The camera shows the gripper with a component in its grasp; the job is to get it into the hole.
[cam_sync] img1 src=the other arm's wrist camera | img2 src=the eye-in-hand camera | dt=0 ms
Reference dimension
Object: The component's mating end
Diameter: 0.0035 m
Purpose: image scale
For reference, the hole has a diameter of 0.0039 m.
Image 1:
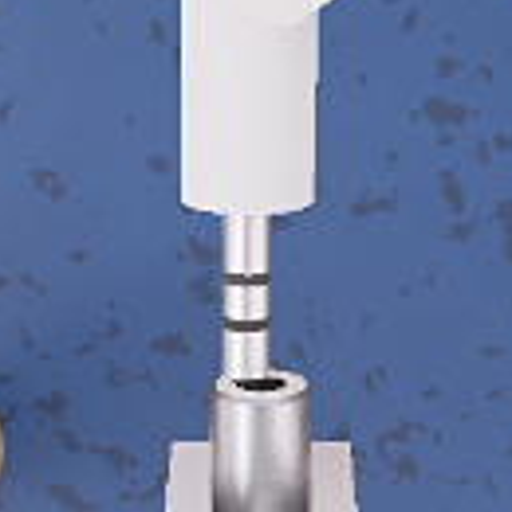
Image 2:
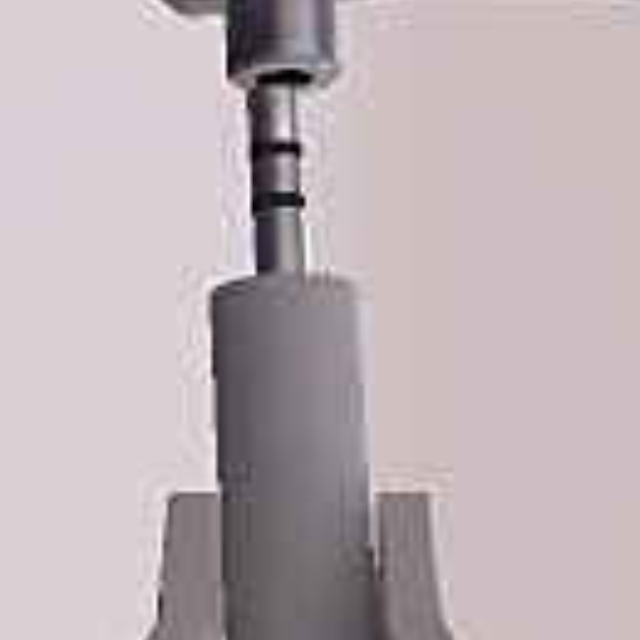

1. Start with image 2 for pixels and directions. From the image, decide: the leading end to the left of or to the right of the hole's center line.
Left
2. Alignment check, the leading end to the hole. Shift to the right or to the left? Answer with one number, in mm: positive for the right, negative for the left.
+0.8
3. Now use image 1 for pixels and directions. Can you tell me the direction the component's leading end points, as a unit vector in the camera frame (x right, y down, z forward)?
[-0.01, 0.94, 0.33]
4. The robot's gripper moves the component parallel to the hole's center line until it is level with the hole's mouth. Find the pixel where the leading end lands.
(245, 381)
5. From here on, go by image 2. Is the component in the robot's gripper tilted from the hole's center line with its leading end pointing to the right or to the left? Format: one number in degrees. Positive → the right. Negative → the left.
0
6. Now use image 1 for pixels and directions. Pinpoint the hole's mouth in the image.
(261, 384)
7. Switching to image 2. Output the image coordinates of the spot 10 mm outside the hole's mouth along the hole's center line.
(292, 226)
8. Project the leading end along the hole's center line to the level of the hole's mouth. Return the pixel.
(272, 84)
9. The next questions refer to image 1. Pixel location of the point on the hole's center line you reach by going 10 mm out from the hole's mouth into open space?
(261, 256)
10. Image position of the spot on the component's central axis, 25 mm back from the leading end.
(249, 49)
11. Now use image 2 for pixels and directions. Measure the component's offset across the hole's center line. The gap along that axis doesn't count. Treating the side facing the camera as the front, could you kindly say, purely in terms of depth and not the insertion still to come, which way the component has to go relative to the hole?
Toward the front
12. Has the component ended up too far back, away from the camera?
Yes
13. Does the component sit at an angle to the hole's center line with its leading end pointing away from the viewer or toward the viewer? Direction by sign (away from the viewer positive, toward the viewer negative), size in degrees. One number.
+1
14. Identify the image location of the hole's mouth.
(284, 78)
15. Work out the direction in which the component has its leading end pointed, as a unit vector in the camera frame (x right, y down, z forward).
[-0.05, -0.98, 0.20]
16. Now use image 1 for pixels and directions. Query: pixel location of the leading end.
(245, 379)
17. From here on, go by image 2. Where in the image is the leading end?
(272, 87)
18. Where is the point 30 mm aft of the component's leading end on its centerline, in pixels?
(296, 535)
